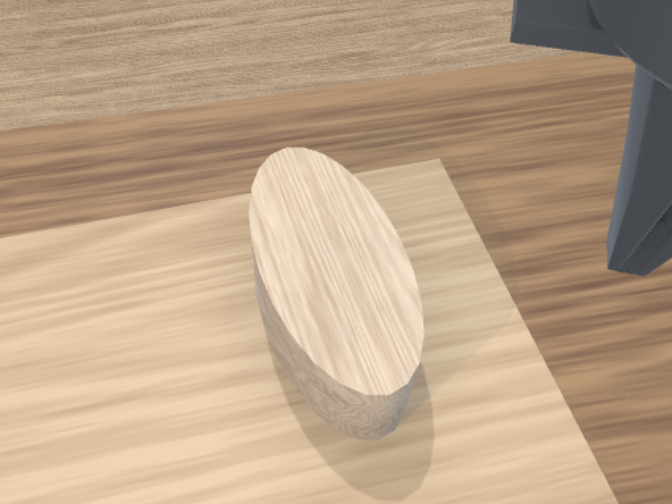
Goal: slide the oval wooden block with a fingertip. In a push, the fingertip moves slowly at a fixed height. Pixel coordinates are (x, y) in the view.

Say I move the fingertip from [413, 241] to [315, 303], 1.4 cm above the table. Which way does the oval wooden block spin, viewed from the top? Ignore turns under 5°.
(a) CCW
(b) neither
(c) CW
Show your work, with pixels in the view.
In the view, it goes mostly left.
The center of mass is at [328, 282]. Projected to the push's height, it's at [328, 291].
The push's line passes through the center of mass.
Pushing left, through the center of mass, slides it with almost no turn.
Answer: b
